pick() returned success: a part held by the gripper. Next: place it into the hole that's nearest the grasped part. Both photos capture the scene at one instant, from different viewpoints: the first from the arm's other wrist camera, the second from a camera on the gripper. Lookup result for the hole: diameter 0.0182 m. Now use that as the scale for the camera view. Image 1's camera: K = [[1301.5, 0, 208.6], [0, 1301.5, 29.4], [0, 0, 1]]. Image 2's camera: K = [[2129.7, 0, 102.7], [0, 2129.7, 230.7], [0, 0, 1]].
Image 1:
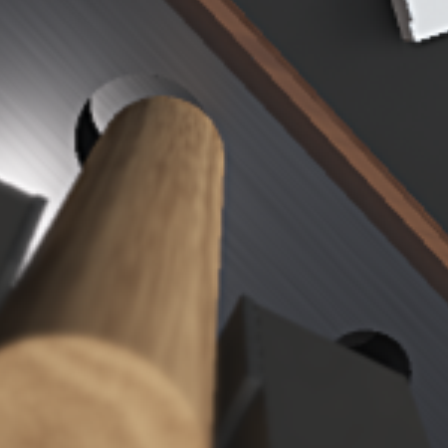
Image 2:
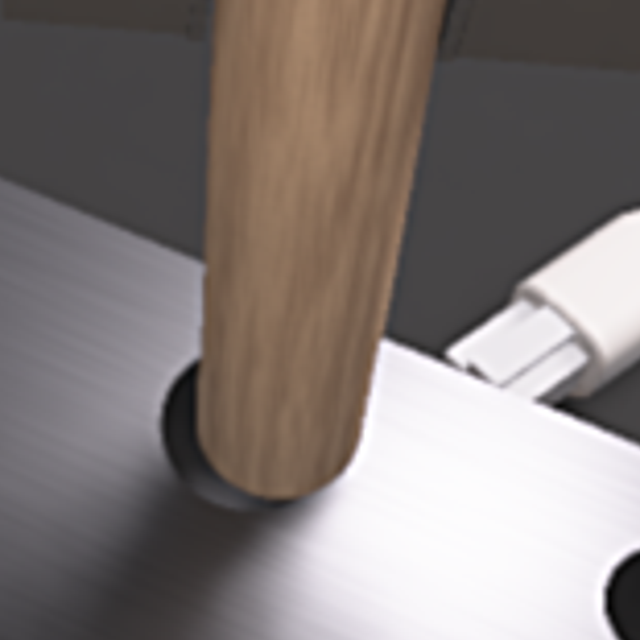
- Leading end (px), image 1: [160, 158]
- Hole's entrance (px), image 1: [142, 141]
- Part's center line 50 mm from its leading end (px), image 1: [129, 264]
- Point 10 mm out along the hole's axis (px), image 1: [138, 161]
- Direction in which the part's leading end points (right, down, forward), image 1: [0.02, -0.10, 1.00]
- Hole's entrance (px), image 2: [249, 425]
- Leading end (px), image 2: [280, 422]
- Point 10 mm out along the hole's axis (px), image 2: [258, 384]
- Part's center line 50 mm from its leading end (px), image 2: [312, 142]
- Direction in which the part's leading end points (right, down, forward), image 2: [0.02, 0.52, 0.85]
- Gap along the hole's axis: 2 mm
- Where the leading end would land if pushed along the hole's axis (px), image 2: [278, 432]
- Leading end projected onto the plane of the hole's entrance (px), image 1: [161, 153]
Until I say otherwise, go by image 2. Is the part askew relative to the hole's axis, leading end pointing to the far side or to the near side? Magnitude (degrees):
Near side, 2.4 deg
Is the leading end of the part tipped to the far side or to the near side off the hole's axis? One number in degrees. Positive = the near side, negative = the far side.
2.4
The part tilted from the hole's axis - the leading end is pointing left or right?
Right
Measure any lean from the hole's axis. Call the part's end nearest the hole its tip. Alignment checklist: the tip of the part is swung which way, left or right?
right
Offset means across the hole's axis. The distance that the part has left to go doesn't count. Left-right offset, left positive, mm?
-3 mm
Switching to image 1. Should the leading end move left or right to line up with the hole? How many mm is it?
Left, 2 mm
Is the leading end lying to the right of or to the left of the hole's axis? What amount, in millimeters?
Right, 2 mm
